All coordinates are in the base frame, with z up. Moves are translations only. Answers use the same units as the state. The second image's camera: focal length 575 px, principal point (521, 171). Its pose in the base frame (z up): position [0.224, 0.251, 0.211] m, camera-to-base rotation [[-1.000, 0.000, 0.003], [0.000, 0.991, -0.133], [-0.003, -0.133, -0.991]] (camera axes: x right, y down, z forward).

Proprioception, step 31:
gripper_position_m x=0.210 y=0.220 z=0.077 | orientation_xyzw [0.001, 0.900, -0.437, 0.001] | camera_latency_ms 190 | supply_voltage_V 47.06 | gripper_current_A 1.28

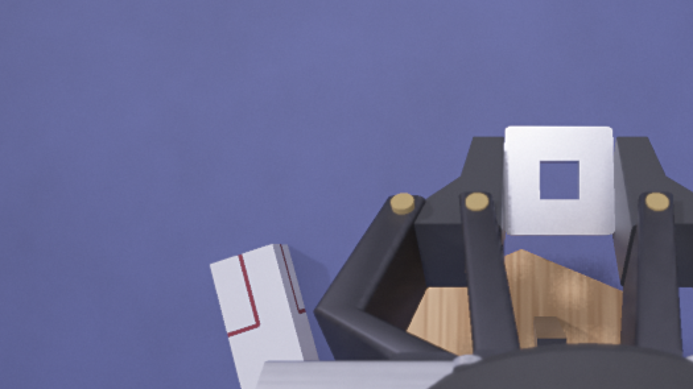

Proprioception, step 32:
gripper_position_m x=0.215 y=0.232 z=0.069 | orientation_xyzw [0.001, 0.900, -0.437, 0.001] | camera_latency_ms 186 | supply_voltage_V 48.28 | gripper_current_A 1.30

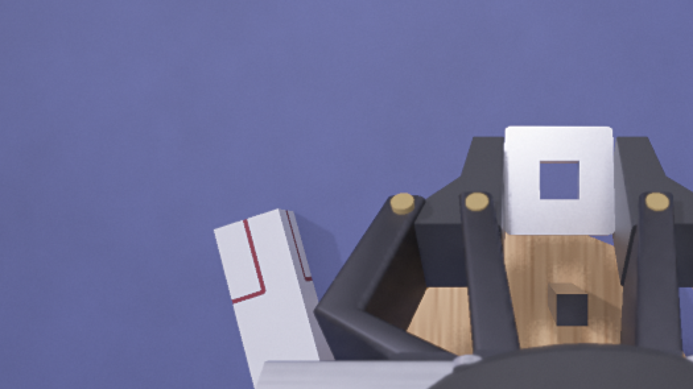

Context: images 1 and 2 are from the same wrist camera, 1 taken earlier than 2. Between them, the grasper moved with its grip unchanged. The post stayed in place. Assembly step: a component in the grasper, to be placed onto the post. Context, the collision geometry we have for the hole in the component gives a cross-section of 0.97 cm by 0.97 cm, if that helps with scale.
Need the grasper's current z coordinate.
0.069
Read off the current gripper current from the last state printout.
1.30 A
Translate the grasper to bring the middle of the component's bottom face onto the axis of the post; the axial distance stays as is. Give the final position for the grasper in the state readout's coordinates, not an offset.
x=0.212 y=0.264 z=0.069
